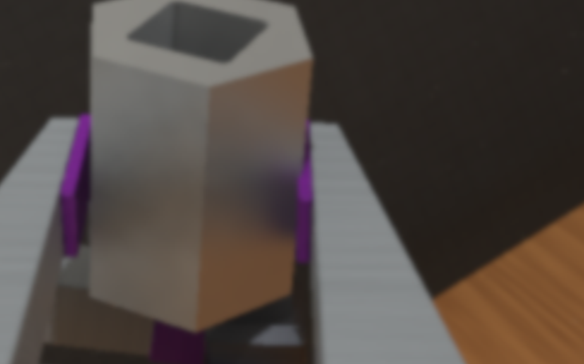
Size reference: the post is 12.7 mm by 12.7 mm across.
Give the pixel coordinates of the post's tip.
[255, 301]
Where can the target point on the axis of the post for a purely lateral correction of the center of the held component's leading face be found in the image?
[257, 267]
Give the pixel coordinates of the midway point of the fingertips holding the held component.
[194, 147]
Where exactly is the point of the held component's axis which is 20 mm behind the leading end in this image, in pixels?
[194, 124]
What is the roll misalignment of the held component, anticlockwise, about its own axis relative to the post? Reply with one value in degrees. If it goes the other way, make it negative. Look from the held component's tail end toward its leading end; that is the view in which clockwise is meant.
-23
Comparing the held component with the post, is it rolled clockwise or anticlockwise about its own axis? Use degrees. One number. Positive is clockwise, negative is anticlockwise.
23
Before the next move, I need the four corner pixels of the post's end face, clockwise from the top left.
[216, 274], [296, 277], [297, 329], [213, 326]
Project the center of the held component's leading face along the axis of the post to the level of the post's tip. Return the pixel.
[186, 297]
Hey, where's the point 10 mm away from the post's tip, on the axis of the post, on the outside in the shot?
[258, 236]
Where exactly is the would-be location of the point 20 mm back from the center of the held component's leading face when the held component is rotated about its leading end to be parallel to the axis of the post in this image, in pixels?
[188, 126]
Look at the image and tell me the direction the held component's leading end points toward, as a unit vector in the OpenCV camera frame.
[-0.06, 0.91, 0.41]
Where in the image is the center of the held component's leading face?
[187, 263]
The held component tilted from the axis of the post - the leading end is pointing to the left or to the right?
Left
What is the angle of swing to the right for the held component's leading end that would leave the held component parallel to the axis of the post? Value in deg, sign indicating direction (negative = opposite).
2
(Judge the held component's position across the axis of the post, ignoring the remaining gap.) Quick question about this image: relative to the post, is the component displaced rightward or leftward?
It's displaced leftward.
